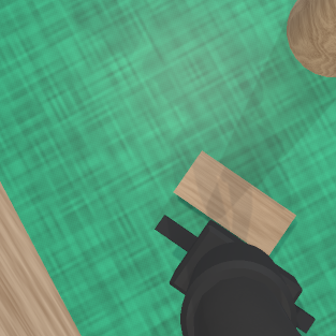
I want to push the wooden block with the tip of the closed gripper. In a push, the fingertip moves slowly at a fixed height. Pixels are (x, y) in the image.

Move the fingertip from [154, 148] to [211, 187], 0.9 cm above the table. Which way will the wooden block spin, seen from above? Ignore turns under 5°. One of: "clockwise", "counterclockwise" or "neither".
neither
